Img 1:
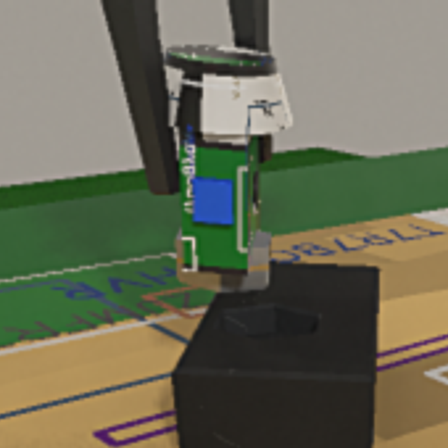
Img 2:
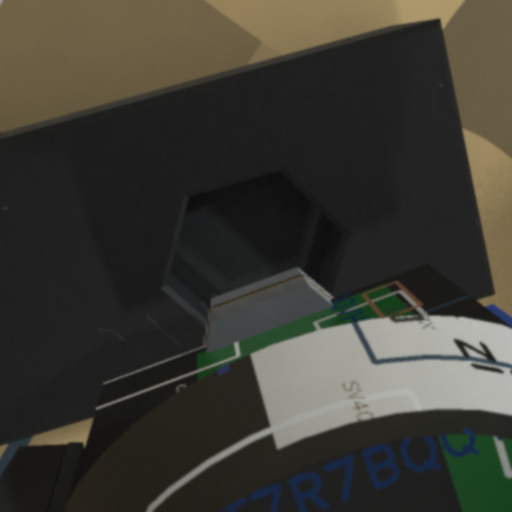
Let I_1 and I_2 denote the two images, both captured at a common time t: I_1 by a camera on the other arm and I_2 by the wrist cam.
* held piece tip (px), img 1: (225, 278)
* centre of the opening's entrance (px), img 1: (268, 320)
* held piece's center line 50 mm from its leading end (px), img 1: (222, 73)
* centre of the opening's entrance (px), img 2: (256, 260)
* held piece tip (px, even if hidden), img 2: (278, 349)
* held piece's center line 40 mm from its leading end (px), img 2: (328, 499)
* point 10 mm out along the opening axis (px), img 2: (262, 279)
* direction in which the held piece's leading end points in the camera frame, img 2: [-0.11, -0.14, 0.98]
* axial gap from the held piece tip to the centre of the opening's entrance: 11.2 mm
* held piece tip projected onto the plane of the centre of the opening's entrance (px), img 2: (270, 322)
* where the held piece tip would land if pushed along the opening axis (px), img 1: (227, 318)
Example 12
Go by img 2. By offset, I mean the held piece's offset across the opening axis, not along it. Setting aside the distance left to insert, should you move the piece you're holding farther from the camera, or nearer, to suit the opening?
Nearer
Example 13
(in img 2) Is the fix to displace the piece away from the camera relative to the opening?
No
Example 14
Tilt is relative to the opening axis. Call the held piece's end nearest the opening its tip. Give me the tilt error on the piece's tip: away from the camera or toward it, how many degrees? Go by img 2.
Away from the camera, 3°
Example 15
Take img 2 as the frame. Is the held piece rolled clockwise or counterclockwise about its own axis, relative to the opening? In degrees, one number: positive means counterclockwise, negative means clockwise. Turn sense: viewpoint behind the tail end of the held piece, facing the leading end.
4
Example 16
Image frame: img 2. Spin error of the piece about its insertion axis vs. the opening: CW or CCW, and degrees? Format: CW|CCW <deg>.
CCW 4
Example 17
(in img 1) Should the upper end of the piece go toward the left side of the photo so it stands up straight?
Yes
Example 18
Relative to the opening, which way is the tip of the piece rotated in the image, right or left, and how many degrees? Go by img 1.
Left, 3 degrees
